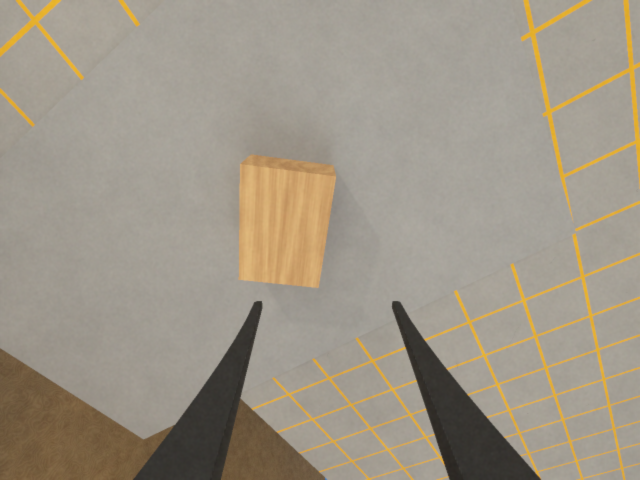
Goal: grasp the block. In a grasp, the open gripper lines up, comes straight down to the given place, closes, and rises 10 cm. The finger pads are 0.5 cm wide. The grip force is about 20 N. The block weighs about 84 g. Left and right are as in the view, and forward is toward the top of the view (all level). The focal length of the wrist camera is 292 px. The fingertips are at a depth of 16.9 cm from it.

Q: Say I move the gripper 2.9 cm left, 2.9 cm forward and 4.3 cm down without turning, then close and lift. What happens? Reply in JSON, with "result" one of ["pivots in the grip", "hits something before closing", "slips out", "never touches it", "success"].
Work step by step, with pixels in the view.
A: Open fingertips: [225, 228] and [338, 228]
Their height above the table: 2.4 cm
Way in: clear.
The fingers overlap it by 0.7 cm from their tips.
Width at the pads: 5.6 cm
Once gripped, the pads press on it about 5° from head-on.
Weight: about 84 g
Center of mass: [285, 222], 0.1 cm horizontally from the middle of where it's gripped
The pads can hold that.
Answer: {"result": "success"}

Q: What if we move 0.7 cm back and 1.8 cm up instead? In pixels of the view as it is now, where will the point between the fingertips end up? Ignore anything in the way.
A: [328, 336]

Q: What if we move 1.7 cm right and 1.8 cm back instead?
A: [354, 327]

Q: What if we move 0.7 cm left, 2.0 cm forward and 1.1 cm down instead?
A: [314, 264]

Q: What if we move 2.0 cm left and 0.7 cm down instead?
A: [294, 297]
